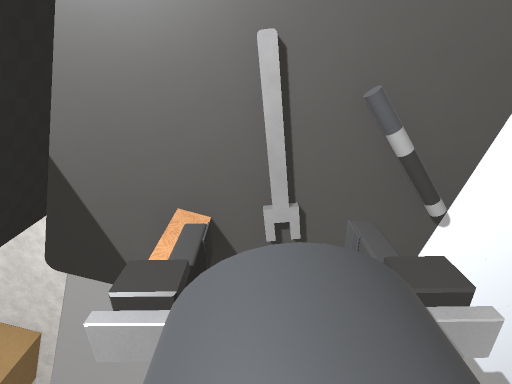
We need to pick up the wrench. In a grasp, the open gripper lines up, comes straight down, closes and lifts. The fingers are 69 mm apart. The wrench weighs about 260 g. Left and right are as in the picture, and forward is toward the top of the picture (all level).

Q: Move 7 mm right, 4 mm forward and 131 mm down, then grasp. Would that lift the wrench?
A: Yes
